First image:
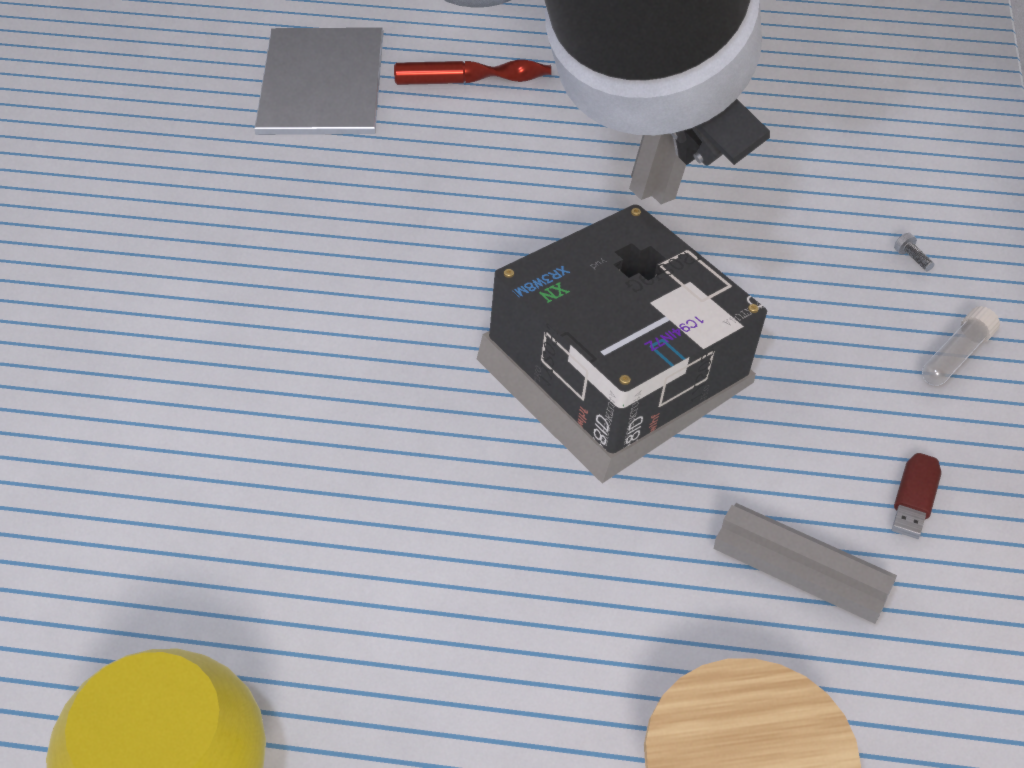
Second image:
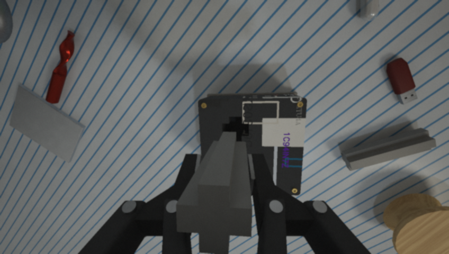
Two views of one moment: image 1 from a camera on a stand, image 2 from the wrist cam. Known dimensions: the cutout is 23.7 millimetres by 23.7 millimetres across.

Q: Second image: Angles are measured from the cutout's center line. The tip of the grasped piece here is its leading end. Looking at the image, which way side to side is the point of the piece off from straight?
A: Left
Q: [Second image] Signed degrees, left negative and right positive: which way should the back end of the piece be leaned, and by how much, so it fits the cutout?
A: -2°
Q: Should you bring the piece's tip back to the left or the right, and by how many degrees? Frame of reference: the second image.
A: The right, 2°
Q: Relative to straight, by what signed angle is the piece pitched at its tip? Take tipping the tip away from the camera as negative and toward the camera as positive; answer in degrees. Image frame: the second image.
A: -5°
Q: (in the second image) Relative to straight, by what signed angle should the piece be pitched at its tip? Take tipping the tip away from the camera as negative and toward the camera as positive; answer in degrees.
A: +5°
